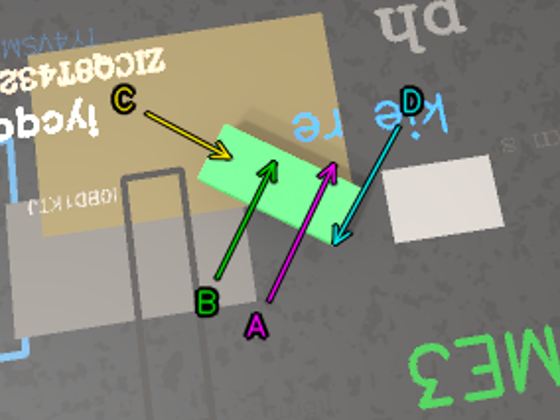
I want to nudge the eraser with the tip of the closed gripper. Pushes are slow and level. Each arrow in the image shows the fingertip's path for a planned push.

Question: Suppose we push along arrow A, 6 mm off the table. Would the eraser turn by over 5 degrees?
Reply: Yes
